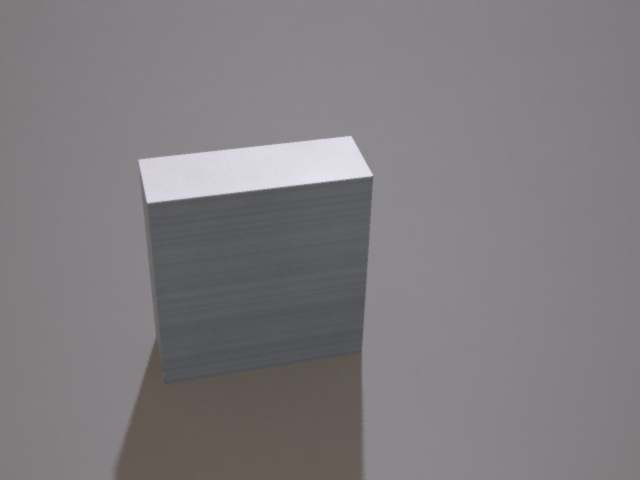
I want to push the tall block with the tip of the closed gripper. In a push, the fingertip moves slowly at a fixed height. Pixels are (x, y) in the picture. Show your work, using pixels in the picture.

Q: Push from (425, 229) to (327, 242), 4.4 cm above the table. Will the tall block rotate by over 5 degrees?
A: Center of mass: (256, 262)
Looking along the push, its line passes 1.0 cm left of the center of mass.
Pushing on the left turns it clockwise.
Answer: Yes.
